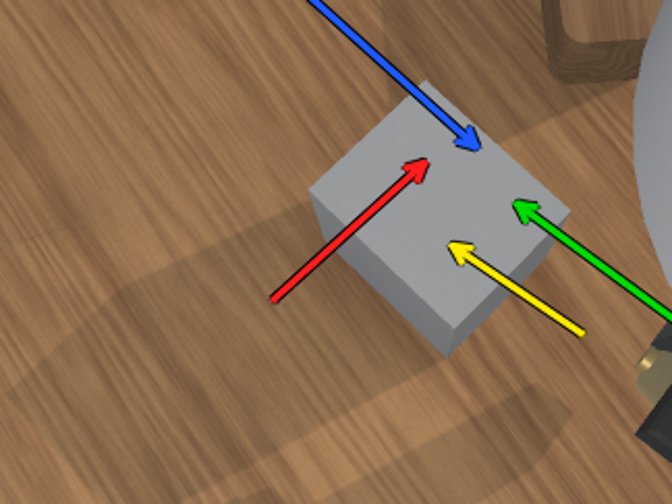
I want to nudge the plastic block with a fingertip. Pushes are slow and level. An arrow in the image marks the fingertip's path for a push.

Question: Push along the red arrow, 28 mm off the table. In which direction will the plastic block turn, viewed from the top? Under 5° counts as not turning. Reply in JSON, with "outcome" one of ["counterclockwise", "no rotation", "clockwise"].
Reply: {"outcome": "clockwise"}
